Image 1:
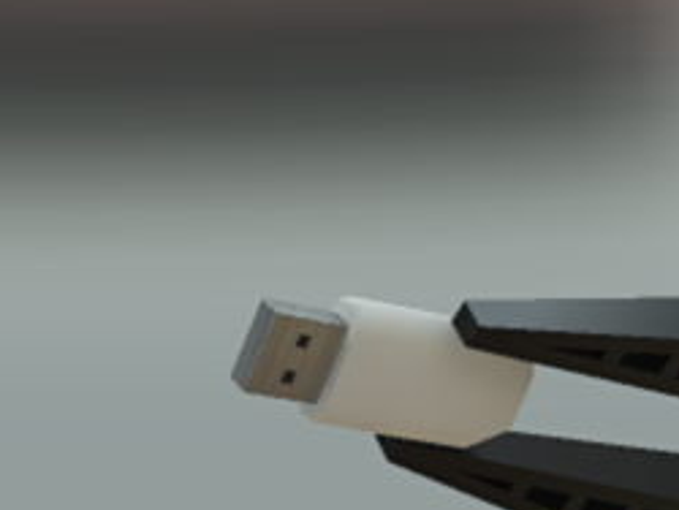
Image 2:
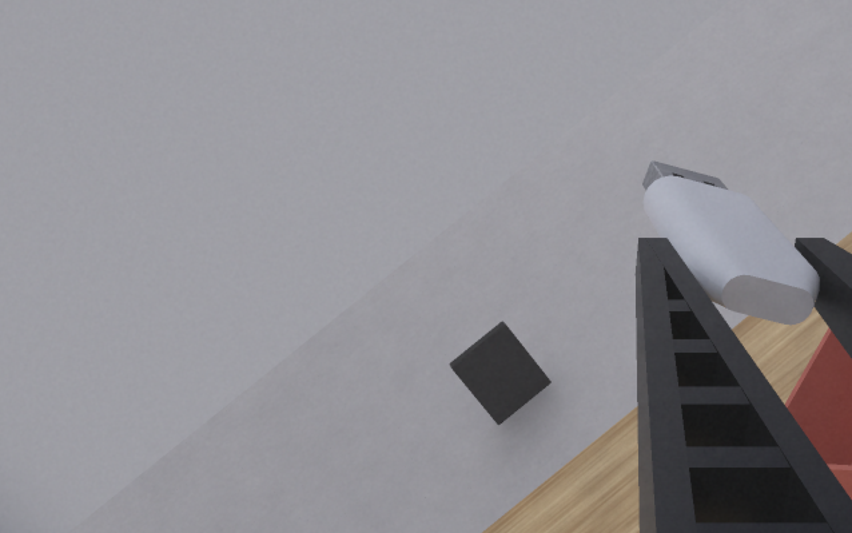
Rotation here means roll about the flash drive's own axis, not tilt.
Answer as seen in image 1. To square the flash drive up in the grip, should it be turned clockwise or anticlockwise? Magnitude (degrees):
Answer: clockwise, 15 deg

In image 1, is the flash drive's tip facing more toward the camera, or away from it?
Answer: toward

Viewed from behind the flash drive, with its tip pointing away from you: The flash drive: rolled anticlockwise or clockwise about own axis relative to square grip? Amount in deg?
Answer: clockwise, 15 deg

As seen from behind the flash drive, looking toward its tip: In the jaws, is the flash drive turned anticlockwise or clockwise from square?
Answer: clockwise

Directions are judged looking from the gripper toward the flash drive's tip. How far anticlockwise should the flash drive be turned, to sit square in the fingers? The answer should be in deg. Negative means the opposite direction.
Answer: 15
